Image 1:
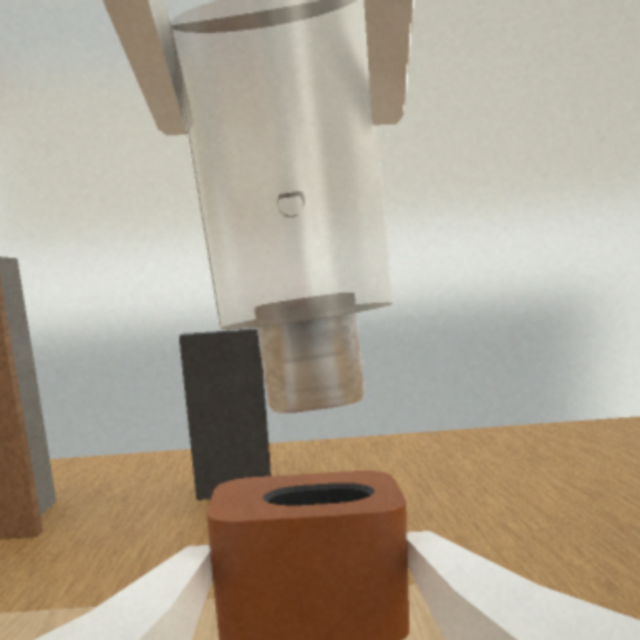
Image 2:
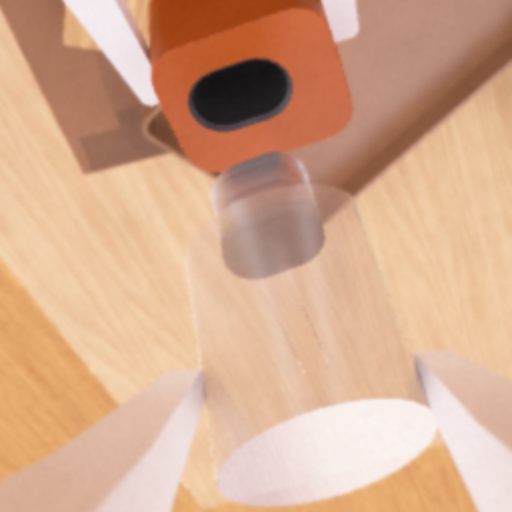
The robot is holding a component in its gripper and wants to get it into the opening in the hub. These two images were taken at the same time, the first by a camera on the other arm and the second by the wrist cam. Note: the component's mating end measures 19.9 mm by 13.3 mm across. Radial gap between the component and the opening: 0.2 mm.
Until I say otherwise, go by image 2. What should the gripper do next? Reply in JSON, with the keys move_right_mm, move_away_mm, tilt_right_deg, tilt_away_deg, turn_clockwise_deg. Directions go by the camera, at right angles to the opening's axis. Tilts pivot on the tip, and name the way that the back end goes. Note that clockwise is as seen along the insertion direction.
{"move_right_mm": -1.0, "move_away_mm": -10.0, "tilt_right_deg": -3, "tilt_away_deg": 4, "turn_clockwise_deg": 1}
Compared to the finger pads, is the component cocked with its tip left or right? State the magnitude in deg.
Left, 7°
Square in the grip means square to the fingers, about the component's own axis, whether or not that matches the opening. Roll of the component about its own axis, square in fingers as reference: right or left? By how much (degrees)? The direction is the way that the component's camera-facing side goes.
Left, 14°
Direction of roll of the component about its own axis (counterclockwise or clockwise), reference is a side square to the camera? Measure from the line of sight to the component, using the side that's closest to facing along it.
Counterclockwise
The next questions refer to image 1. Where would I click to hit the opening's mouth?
(318, 493)
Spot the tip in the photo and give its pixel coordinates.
(317, 403)
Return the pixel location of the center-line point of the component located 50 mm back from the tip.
(283, 137)
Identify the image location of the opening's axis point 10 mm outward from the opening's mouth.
(315, 444)
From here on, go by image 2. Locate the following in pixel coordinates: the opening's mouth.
(240, 96)
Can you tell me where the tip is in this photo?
(258, 183)
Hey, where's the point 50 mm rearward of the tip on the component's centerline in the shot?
(301, 358)
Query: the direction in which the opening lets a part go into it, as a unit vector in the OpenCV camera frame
[-0.10, -0.75, 0.65]
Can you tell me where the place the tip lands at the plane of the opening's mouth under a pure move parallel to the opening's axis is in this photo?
(250, 134)
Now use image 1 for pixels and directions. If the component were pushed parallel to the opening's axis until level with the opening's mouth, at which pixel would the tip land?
(322, 481)
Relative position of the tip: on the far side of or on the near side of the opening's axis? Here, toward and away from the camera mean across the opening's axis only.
Far side
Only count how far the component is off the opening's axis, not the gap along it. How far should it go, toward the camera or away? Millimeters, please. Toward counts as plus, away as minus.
+10.0 mm
